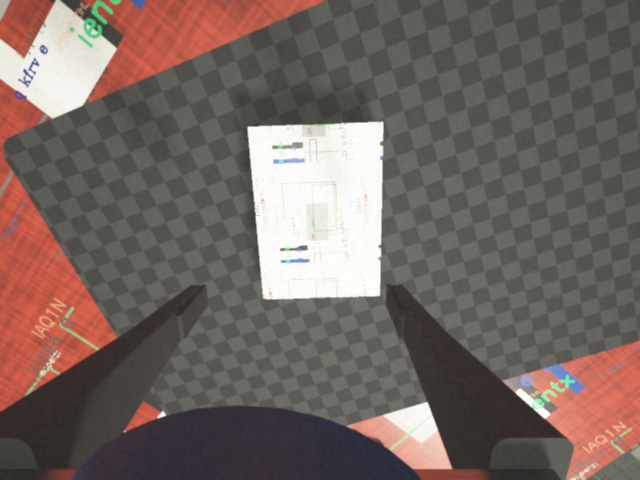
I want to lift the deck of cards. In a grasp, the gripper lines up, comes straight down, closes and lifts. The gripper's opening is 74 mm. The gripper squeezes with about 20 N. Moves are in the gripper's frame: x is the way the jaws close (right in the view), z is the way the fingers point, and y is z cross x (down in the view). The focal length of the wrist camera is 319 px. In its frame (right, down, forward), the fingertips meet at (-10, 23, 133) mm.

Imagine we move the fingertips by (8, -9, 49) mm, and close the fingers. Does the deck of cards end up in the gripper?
Yes.

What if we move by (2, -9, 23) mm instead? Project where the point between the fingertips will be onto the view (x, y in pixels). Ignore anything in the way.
(304, 255)

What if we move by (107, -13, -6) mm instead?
(574, 269)
